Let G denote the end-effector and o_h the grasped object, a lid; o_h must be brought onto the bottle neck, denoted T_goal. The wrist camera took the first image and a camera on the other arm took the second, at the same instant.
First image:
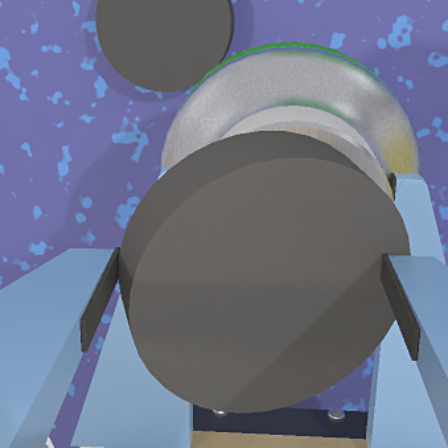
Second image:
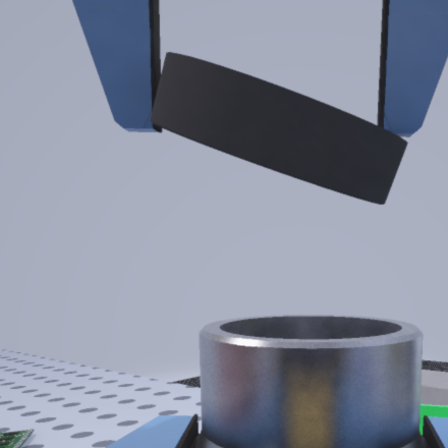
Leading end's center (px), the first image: (254, 258)

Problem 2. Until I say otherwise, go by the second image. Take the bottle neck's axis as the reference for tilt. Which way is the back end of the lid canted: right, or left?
It's canted right.
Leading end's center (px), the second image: (270, 163)

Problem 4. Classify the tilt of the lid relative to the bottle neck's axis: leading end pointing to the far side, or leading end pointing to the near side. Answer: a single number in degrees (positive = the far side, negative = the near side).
10

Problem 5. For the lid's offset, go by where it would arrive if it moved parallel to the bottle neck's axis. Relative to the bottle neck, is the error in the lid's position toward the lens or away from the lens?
Away from the lens
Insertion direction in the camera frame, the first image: [0.06, -0.27, 0.96]
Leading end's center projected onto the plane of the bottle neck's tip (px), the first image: (257, 204)
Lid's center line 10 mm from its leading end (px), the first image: (273, 290)
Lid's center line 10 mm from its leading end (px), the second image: (288, 108)
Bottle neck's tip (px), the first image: (293, 221)
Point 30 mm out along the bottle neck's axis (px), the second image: (311, 159)
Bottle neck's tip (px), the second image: (310, 325)
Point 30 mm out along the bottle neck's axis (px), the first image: (298, 279)
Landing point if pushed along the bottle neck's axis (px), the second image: (272, 323)
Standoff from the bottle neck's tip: 30 mm

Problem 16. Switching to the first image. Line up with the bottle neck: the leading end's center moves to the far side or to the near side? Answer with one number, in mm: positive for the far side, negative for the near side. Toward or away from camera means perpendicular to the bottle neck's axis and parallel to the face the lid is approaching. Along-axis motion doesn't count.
4

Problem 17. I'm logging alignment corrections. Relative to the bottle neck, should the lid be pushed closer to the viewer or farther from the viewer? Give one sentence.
It should be pushed farther from the viewer.
